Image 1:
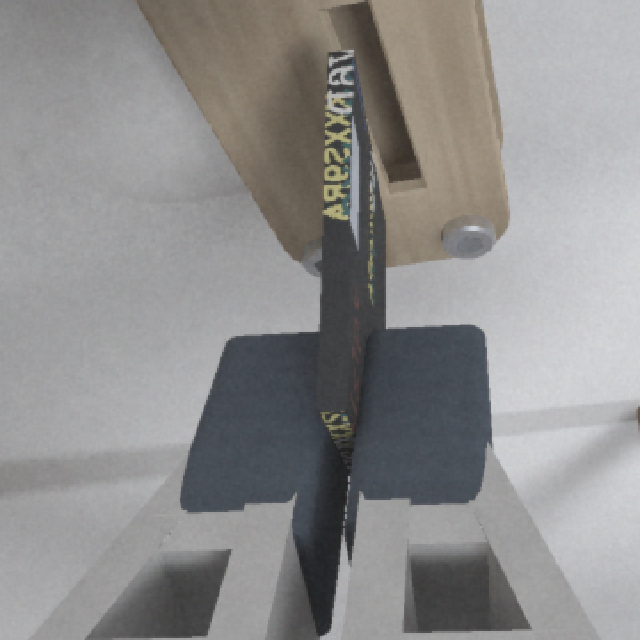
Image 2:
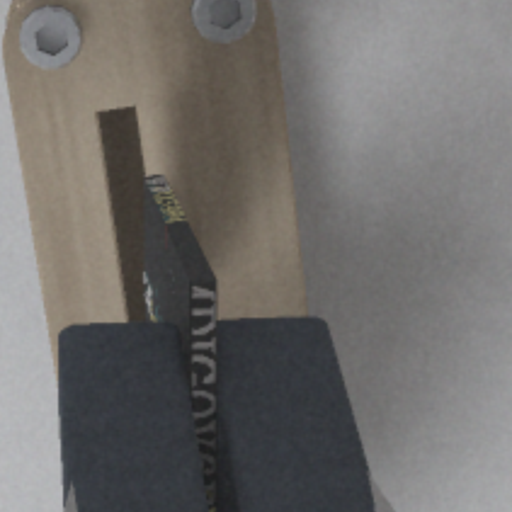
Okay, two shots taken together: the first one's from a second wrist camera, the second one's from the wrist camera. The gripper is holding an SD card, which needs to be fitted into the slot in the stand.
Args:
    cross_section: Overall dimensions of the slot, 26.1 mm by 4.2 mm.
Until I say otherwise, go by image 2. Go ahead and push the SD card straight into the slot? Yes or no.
No. Tilt the SD card's rear end 2 degrees away from the camera, pivoting on its leading end. Roll it 7 degrees counterclockwise, as seen from its rear end. Move the SD card 4 mm toward the camera. Then push it straight in.

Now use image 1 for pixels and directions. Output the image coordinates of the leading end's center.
[360, 146]

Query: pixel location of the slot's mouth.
[380, 113]

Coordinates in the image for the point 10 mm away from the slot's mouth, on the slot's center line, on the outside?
[381, 191]

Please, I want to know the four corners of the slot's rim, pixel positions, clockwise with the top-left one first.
[322, 12], [367, 3], [425, 190], [390, 196]

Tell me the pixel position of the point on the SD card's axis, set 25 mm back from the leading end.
[357, 387]

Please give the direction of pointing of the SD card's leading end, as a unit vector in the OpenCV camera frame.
[-0.01, -0.93, 0.36]

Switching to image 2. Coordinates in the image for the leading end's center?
[154, 286]

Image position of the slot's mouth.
[133, 223]

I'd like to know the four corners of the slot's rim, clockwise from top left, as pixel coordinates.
[97, 112], [136, 106], [168, 329], [131, 335]

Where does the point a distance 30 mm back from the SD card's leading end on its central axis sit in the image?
[199, 417]

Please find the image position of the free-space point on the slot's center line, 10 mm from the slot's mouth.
[141, 256]

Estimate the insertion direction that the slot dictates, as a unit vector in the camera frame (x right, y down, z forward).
[0.00, -0.22, 0.98]

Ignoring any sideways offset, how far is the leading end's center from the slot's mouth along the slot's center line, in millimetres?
8 mm

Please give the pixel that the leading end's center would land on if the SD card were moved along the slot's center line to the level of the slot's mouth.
[147, 258]

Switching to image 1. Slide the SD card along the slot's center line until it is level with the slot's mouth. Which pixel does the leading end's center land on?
[360, 83]
